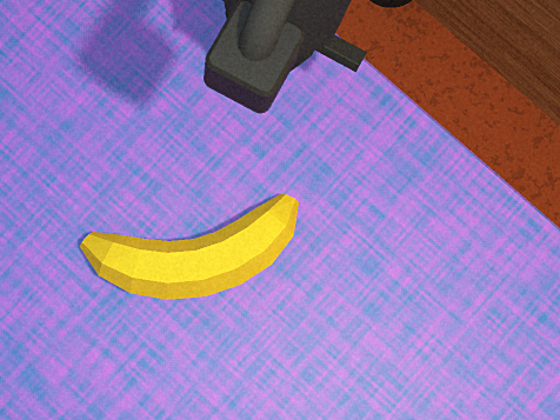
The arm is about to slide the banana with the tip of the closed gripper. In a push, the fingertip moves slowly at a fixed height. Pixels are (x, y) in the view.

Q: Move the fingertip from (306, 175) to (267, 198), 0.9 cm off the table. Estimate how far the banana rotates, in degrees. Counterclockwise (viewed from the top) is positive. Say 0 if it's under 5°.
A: 0
